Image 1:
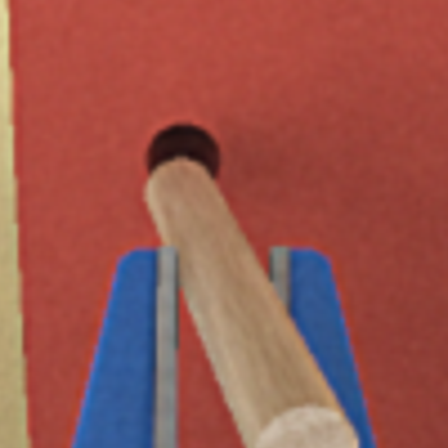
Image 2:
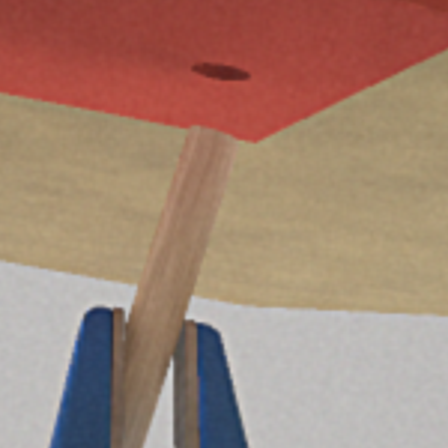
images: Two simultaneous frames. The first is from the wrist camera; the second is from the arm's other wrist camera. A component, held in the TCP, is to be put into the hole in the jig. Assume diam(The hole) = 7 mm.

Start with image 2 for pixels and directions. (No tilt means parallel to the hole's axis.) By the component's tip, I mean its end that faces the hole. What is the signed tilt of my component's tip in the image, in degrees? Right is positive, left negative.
9°

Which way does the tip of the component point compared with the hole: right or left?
Right

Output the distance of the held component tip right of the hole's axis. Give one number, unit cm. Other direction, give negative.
0.03

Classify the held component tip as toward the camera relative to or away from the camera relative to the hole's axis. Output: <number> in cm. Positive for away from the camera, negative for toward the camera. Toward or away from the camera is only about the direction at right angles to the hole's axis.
-0.09

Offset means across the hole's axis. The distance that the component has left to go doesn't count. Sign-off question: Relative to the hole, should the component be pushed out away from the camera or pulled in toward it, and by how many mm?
Out away from the camera, 0.9 mm

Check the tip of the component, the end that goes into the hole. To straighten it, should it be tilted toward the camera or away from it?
Toward the camera

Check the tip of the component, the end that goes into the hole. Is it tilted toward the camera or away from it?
Away from it
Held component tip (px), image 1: x=180, y=192
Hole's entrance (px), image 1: x=183, y=159
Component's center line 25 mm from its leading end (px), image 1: x=224, y=284
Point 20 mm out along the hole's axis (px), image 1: x=177, y=223
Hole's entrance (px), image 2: x=221, y=72
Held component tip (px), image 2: x=214, y=136
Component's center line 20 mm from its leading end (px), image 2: x=161, y=302
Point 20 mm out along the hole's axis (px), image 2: x=195, y=241
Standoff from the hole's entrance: 0.78 cm
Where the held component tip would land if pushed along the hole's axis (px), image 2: x=224, y=70
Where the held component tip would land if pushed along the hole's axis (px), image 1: x=182, y=169

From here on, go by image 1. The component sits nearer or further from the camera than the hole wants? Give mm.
Further, 1.0 mm.

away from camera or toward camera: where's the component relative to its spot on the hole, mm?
away from camera, 1.0 mm

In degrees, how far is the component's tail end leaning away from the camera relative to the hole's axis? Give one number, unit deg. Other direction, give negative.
-1

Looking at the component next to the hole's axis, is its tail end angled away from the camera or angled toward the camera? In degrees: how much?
Toward, 1 deg
